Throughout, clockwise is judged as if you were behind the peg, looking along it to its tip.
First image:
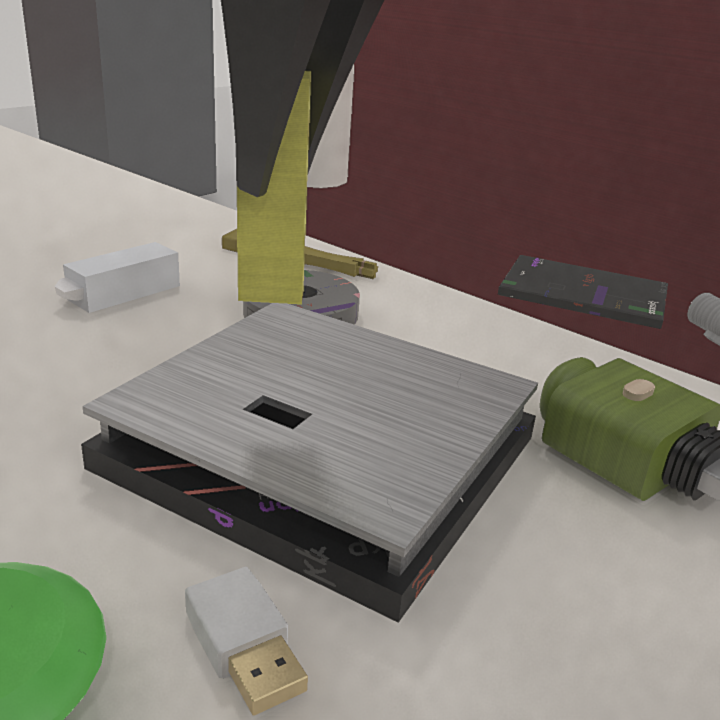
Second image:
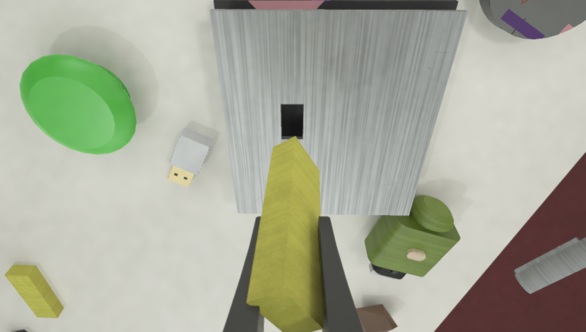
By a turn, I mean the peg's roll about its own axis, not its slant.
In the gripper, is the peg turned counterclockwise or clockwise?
Counterclockwise
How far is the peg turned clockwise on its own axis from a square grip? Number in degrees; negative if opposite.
-31.4
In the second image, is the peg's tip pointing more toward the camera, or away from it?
Away
